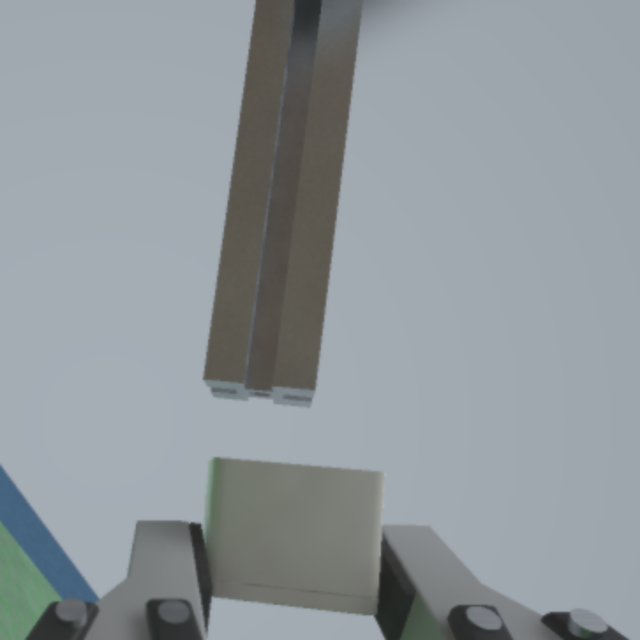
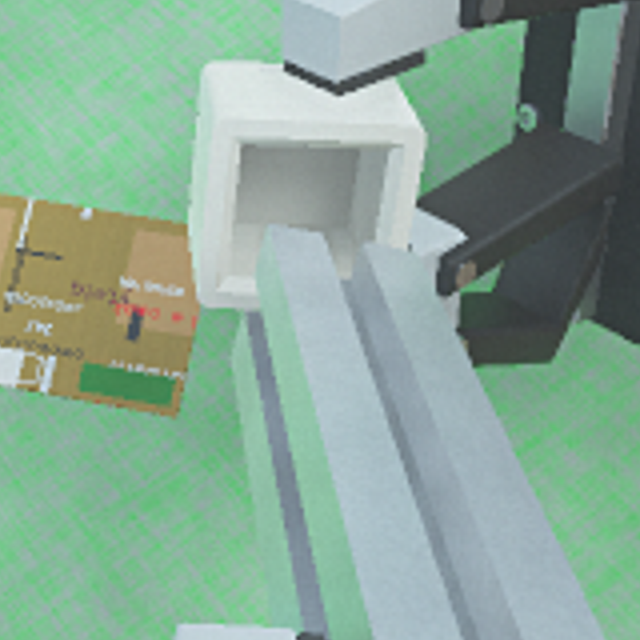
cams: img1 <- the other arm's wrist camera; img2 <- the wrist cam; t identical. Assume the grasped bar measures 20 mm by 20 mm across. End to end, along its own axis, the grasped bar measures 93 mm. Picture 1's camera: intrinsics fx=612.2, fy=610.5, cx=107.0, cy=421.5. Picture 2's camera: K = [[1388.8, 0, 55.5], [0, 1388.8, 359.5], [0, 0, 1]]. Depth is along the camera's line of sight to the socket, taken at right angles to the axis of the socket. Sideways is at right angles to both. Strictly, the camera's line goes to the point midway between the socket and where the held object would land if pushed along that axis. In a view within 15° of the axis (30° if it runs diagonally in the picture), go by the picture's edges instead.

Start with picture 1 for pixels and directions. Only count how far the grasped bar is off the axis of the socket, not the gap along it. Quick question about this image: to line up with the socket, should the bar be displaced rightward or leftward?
It should be displaced rightward.

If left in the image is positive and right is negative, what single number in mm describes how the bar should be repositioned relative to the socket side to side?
-6.0 mm

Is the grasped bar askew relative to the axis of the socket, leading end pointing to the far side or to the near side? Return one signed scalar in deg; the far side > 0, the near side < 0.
-1

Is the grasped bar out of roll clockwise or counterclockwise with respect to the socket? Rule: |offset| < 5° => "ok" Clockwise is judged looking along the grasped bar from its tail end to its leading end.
Clockwise

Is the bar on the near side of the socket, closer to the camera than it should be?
Yes

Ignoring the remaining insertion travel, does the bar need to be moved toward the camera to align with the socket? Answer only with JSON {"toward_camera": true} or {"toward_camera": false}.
{"toward_camera": false}

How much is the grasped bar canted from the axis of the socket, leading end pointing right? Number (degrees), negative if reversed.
-3

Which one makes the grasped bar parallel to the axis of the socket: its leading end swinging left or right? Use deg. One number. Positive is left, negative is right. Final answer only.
-3
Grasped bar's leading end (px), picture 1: [259, 394]
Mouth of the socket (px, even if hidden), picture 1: [286, 466]
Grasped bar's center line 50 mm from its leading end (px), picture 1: [290, 155]
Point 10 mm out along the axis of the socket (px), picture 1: [289, 415]
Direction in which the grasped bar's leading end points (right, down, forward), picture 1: [-0.15, 0.98, -0.09]
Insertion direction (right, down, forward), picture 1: [-0.09, 0.99, -0.08]
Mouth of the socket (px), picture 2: [307, 220]
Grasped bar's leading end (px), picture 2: [321, 305]
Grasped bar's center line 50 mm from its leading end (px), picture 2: [385, 514]
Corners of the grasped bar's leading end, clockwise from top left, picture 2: [267, 223], [416, 251], [372, 383], [230, 357]
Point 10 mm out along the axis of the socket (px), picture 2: [317, 251]
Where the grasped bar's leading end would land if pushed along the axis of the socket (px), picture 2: [308, 259]
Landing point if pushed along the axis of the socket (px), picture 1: [254, 463]

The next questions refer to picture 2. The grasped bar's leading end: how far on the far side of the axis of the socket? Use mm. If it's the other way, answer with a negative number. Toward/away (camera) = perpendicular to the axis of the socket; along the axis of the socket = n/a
+6.0

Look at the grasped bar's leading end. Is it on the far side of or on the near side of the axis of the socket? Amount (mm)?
Far side, 6.0 mm

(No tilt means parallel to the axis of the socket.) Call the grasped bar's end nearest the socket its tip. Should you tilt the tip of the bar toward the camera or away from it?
toward

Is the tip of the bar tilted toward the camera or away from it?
away
